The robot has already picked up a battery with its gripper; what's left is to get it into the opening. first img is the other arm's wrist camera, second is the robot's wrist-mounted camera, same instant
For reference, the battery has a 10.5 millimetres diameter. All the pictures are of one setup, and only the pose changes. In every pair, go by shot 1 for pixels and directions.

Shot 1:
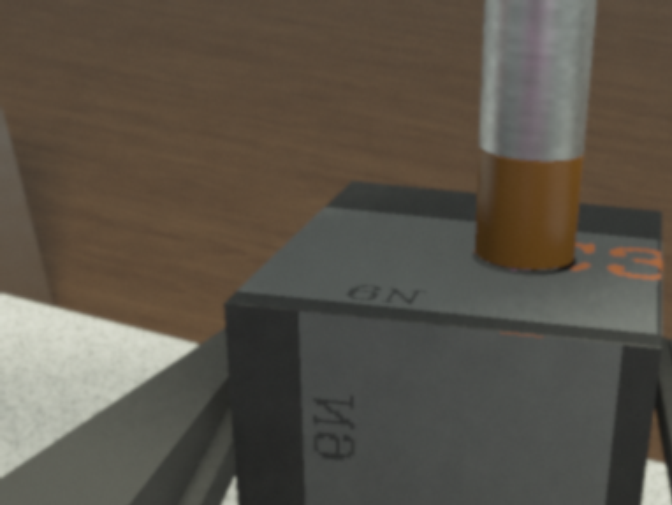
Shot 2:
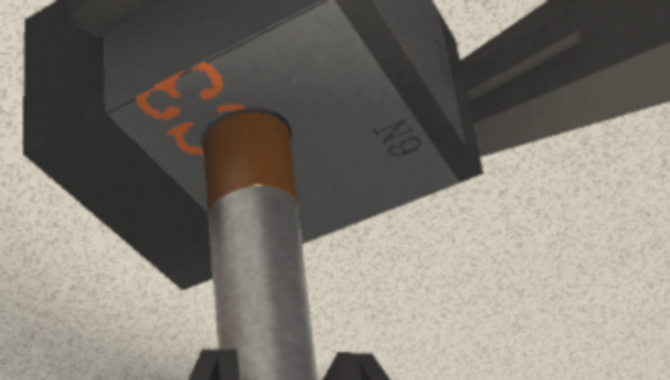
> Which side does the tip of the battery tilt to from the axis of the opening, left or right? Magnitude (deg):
0 degrees
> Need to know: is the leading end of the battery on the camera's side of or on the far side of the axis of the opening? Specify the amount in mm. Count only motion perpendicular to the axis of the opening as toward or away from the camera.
0.0 mm
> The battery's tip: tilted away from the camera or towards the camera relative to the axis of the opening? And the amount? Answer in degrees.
0 degrees
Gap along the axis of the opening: 0.1 mm

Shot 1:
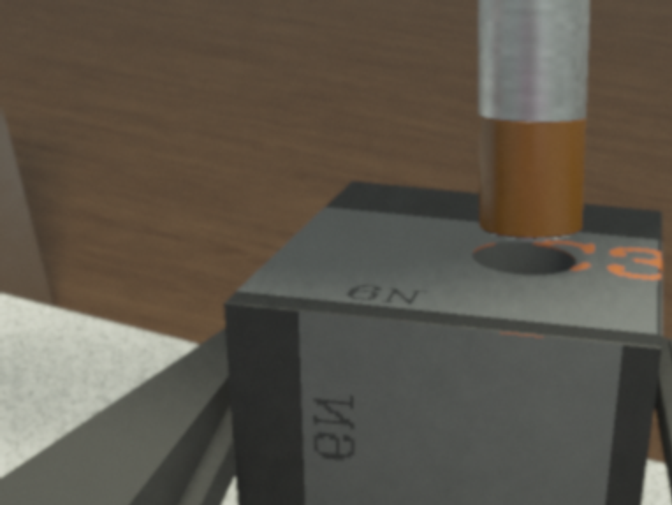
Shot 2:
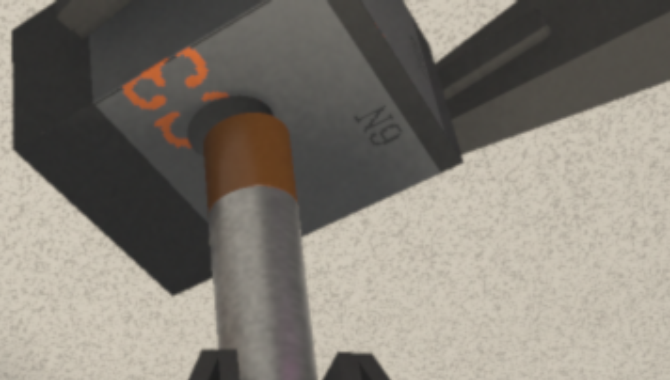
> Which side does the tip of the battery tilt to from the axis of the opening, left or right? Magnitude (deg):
3 degrees right
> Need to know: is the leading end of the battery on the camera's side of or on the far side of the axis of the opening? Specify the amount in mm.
2.1 mm to the camera's side
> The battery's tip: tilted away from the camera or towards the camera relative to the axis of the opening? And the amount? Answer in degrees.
5 degrees towards
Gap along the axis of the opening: 3.7 mm

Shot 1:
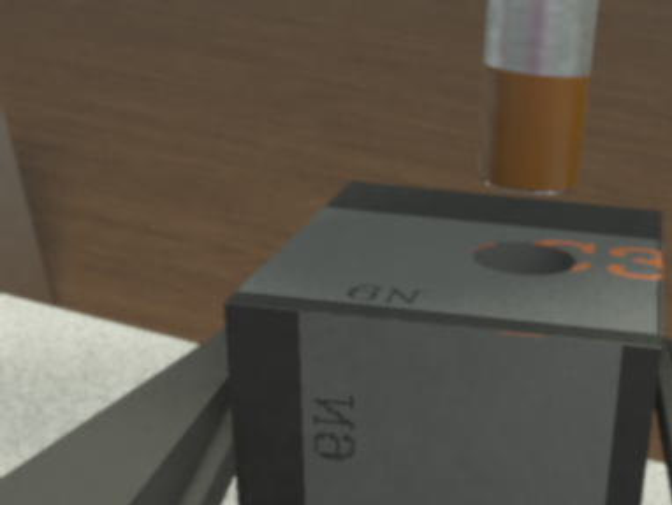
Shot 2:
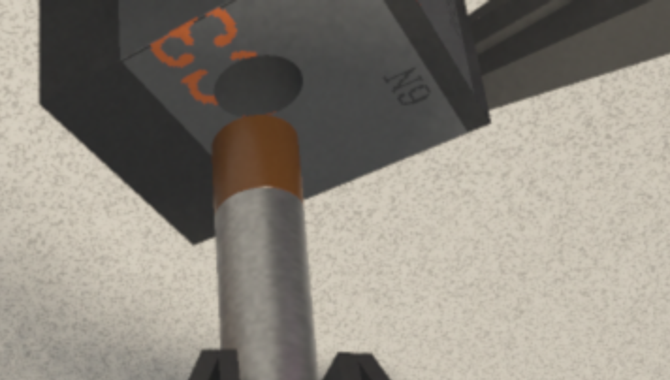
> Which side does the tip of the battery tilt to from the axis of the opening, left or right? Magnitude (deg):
2 degrees left
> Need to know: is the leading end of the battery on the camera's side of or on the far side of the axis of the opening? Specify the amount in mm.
1.4 mm to the far side
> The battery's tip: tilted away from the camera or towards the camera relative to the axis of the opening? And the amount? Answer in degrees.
1 degree towards
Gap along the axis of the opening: 7.8 mm
